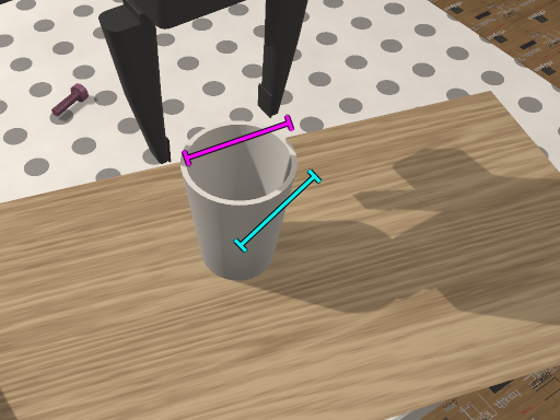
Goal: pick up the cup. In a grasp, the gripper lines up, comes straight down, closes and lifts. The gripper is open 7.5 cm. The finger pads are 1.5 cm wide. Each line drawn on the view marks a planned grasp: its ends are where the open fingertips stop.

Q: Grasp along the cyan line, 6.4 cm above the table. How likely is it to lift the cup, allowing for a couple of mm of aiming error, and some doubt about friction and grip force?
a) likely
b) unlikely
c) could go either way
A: b
